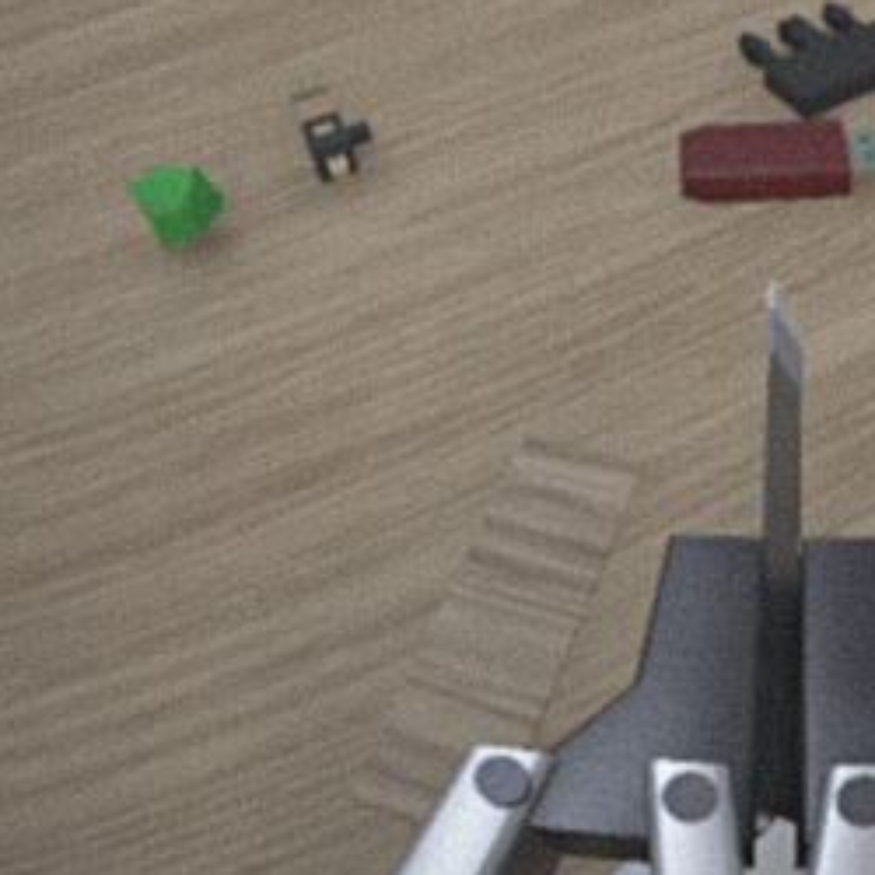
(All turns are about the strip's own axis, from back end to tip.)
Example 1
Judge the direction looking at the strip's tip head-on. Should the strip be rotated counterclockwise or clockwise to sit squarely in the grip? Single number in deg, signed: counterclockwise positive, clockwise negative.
23

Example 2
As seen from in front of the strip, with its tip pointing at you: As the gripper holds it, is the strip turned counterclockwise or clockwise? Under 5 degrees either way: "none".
Clockwise

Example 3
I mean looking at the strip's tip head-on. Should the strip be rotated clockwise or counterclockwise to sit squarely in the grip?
Counterclockwise

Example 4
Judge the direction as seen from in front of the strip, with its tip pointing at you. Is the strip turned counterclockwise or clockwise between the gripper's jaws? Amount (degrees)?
23 degrees clockwise
